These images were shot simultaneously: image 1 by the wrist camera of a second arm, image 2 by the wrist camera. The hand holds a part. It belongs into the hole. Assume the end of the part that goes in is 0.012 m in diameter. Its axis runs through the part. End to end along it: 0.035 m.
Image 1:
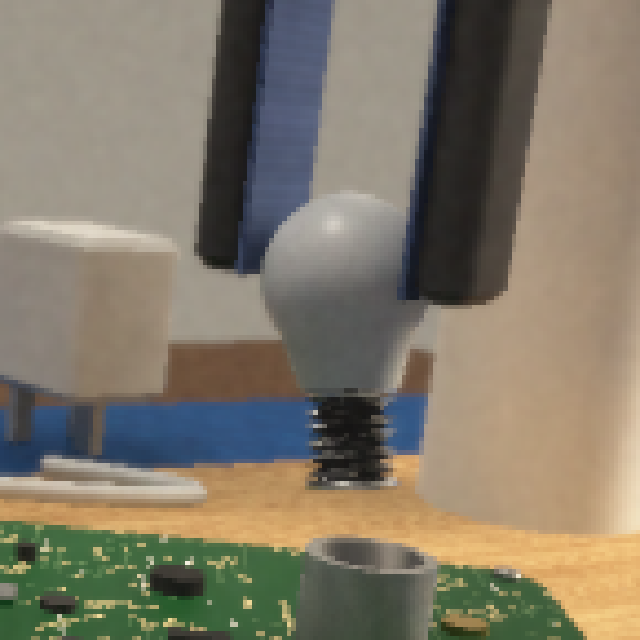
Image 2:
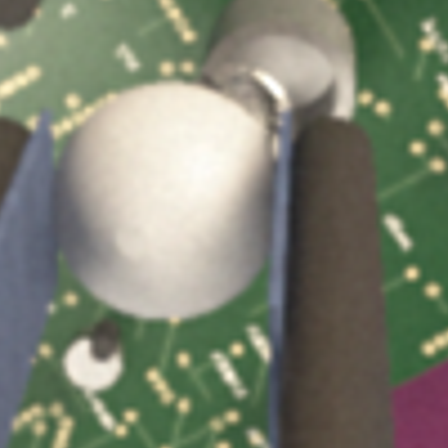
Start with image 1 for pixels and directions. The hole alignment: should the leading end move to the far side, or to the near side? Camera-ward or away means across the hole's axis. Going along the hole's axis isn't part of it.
Near side
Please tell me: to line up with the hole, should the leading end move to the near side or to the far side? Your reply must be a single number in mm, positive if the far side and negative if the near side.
-1.5
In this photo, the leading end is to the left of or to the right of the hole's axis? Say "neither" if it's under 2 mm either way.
Left
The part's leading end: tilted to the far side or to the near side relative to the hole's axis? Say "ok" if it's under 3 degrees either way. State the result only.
Near side
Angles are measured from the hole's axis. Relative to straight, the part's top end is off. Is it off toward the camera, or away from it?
away
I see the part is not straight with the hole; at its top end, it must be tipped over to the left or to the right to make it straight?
It must be tipped to the right.
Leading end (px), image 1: [351, 487]
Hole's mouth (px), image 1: [371, 554]
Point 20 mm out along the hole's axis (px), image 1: [394, 393]
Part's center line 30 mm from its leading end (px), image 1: [345, 239]
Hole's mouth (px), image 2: [276, 93]
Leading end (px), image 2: [237, 119]
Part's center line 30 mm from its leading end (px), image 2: [151, 218]
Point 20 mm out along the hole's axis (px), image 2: [271, 167]
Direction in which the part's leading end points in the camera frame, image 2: [0.20, -0.17, 0.96]
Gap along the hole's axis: 7.7 mm
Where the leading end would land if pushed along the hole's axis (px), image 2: [241, 92]
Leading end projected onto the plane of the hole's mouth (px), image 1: [343, 547]
